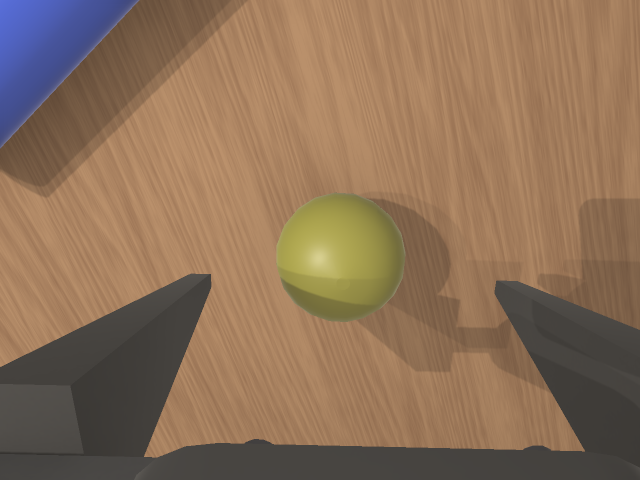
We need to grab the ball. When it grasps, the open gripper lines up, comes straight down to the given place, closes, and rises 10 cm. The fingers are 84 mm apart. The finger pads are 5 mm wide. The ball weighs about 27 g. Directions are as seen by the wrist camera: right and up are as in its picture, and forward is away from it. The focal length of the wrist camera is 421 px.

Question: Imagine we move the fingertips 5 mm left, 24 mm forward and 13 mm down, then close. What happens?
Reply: It slips out as the fingers close.

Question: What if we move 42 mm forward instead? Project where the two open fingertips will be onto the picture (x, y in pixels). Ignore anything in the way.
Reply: [238, 270] and [450, 274]

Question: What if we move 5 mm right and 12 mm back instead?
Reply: [218, 284] and [532, 291]

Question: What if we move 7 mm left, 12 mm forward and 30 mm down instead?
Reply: [200, 369] and [458, 375]

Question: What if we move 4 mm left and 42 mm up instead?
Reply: [199, 137] and [483, 143]
